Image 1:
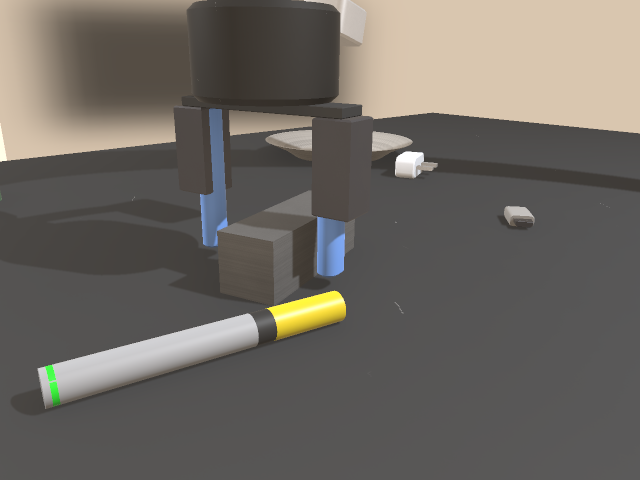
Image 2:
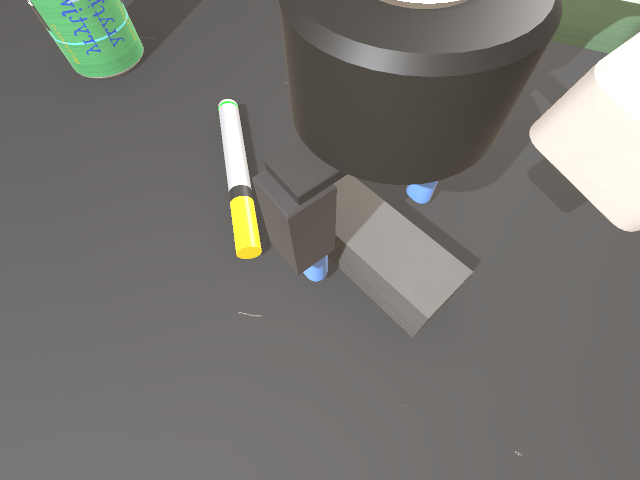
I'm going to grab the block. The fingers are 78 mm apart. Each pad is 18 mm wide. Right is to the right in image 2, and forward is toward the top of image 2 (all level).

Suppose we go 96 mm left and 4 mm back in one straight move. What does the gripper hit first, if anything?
The block
